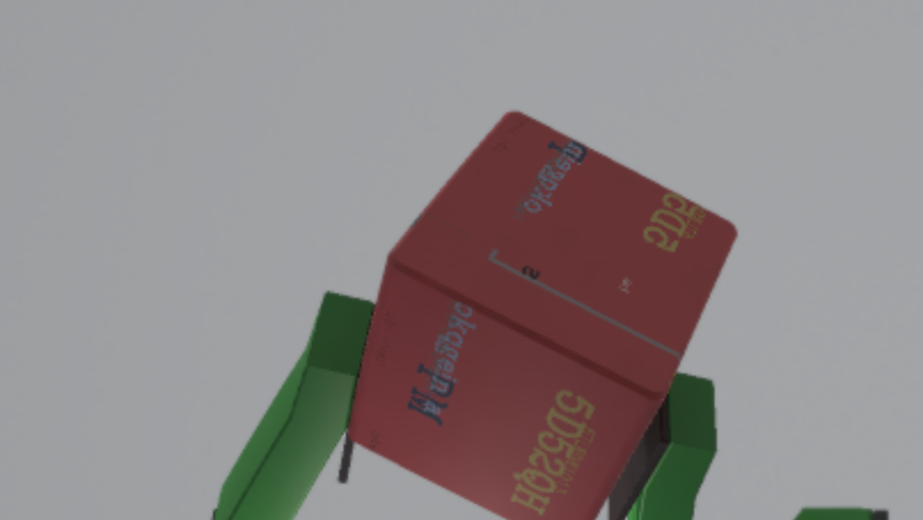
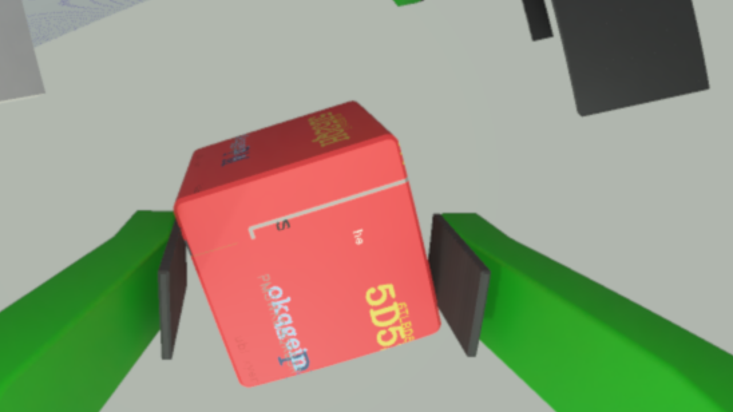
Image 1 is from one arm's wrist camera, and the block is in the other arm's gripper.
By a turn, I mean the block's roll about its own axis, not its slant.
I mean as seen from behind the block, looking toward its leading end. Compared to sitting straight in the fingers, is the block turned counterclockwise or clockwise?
Counterclockwise
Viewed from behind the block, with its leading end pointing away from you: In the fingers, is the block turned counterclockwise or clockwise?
Counterclockwise
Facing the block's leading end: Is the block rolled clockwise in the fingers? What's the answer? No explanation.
Yes
